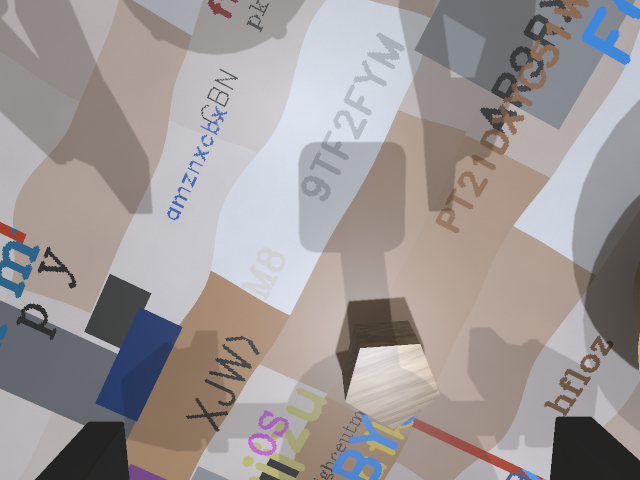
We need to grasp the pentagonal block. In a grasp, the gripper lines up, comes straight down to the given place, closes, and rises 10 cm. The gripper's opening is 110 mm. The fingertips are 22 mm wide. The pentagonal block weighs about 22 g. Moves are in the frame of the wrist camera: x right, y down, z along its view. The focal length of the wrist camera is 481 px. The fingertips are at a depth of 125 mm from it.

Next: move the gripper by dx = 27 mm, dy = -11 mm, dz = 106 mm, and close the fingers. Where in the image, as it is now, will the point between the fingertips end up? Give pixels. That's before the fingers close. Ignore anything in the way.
[386, 335]

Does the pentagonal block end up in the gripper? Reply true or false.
true

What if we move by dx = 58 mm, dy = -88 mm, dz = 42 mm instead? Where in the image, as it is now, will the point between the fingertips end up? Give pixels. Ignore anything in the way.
[502, 148]

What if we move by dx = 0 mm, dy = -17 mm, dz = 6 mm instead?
[339, 385]

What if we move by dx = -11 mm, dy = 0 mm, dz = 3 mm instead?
[296, 452]

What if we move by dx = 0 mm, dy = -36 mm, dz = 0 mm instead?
[340, 320]

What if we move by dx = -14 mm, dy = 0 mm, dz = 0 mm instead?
[286, 458]

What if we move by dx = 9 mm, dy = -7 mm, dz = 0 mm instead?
[375, 431]
